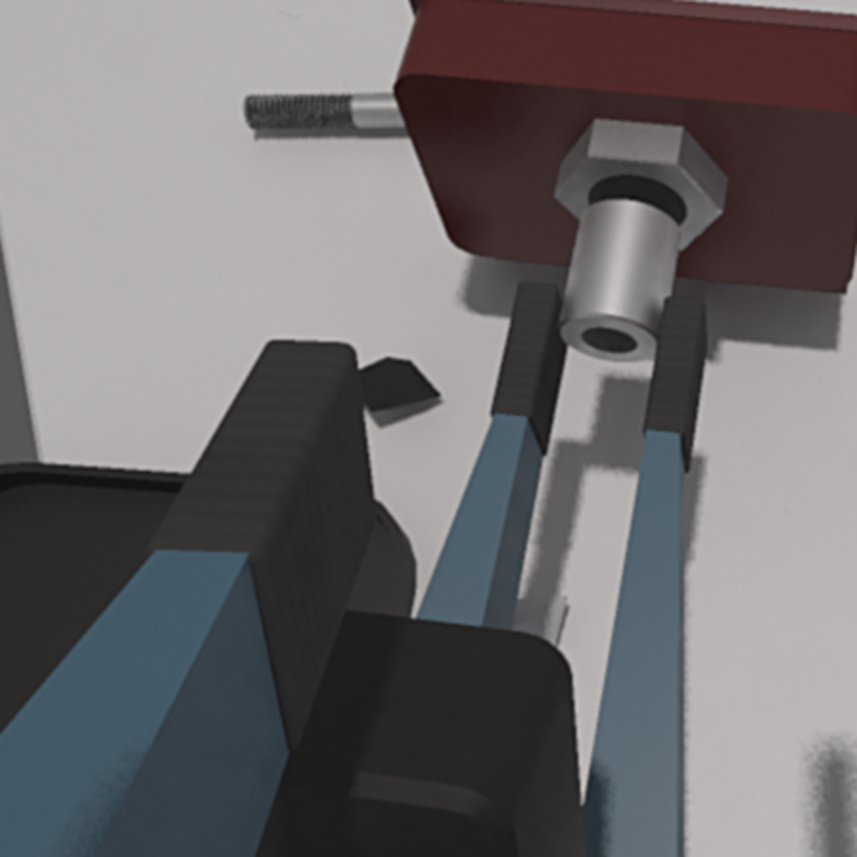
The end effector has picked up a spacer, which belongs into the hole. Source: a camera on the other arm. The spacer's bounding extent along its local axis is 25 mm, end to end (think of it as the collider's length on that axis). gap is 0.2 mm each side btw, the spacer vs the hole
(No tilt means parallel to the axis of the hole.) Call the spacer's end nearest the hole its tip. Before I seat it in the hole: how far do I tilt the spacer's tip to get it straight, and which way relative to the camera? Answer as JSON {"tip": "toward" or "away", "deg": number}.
{"tip": "away", "deg": 3}
